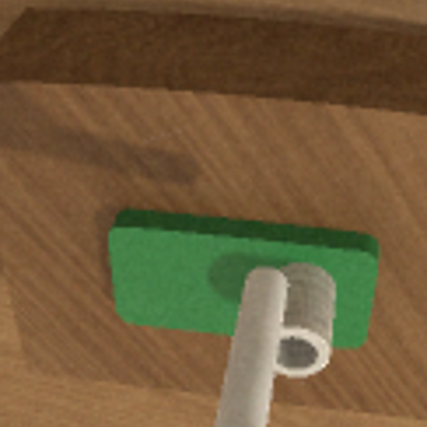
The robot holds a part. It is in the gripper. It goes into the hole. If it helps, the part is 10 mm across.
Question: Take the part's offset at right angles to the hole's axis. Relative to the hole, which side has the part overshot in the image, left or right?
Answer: Left
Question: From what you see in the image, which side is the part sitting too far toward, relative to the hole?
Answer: The left
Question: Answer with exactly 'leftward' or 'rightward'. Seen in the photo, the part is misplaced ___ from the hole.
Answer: leftward
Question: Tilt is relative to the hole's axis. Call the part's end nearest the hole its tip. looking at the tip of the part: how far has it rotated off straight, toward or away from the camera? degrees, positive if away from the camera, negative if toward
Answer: +4°
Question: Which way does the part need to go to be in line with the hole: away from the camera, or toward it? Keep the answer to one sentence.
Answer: It needs to go away from the camera.
